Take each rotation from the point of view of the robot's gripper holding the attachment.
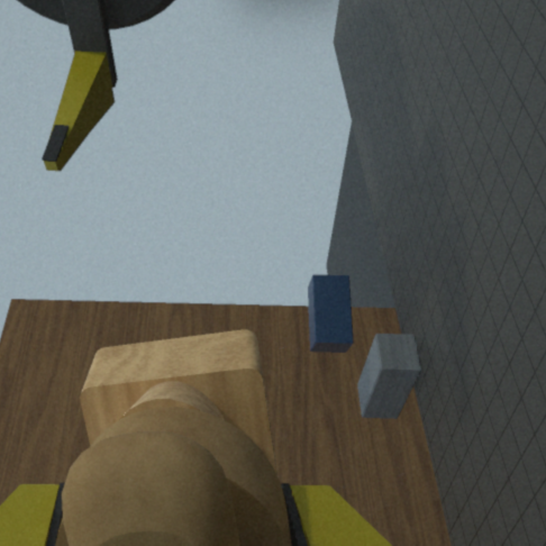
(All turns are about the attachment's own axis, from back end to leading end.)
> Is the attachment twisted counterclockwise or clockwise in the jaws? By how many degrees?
10 deg counterclockwise
